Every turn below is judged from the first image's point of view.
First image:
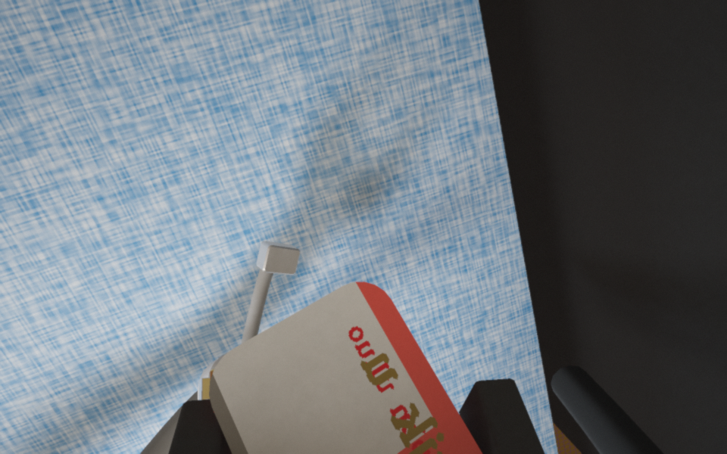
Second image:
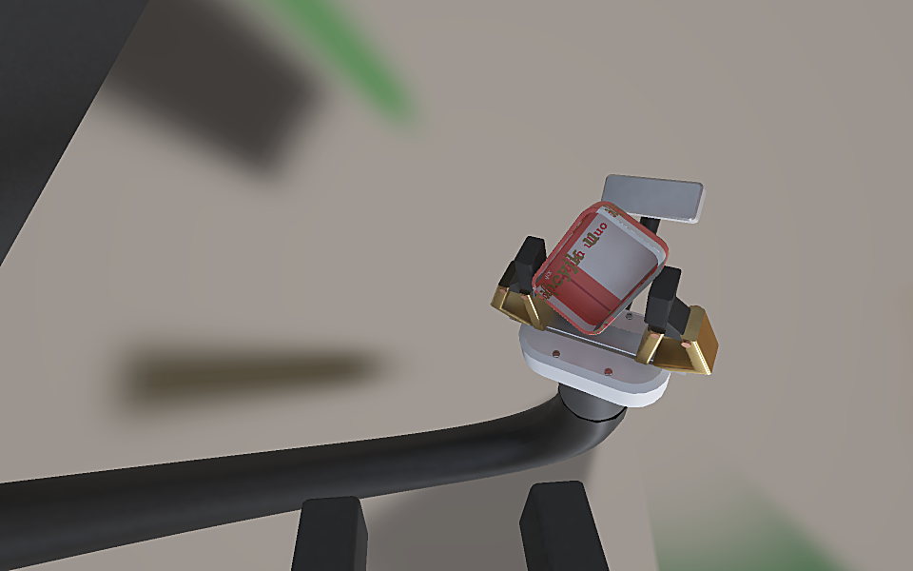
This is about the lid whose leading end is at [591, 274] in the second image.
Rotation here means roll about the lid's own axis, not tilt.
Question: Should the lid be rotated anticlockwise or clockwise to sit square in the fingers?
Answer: Clockwise
